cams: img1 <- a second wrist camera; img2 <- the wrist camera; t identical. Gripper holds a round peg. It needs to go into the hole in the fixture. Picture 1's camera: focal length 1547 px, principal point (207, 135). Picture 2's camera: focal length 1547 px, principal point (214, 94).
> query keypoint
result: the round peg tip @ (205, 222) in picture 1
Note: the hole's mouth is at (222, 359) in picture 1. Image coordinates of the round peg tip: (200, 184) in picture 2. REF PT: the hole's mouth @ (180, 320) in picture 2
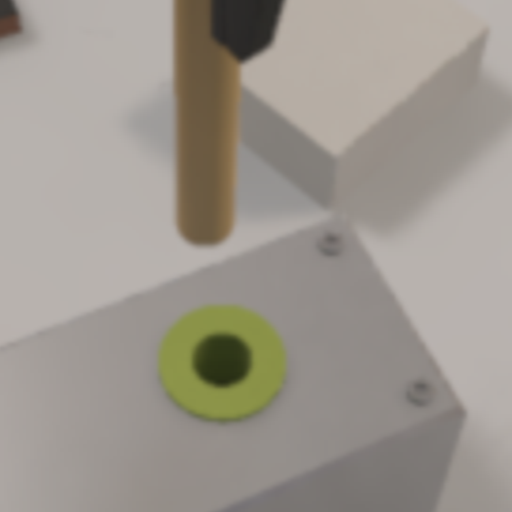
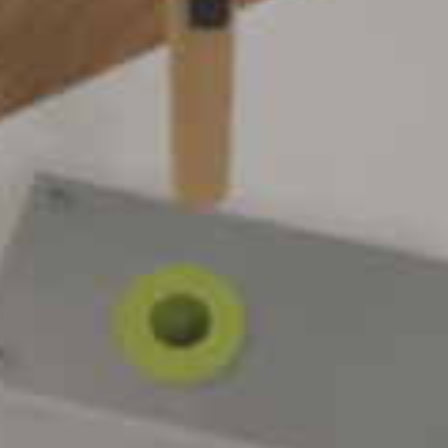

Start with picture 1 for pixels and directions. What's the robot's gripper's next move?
Move the round peg 3.1 mm right and 1.1 mm farther from the camera. Then guide it straight in.
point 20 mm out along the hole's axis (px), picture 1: (224, 294)
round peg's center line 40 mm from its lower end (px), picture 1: (208, 31)
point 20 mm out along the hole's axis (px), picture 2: (179, 255)
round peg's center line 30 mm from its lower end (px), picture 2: (201, 47)
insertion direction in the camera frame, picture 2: [-0.01, 0.59, 0.80]
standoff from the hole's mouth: 40.9 mm
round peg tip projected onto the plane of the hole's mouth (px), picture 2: (199, 327)
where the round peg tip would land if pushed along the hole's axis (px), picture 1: (202, 365)
